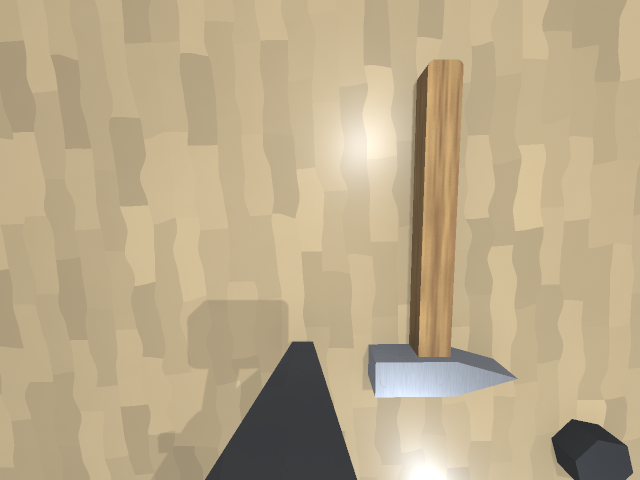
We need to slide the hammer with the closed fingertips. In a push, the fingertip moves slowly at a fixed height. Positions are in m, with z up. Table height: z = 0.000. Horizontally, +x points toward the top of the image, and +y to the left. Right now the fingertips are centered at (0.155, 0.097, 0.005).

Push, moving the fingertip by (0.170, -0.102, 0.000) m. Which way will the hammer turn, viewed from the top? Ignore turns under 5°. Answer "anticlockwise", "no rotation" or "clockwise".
clockwise

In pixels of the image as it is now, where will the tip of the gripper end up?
(471, 72)

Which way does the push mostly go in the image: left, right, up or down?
up

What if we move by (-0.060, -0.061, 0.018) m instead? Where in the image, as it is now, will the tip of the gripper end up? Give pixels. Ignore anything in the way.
(402, 453)
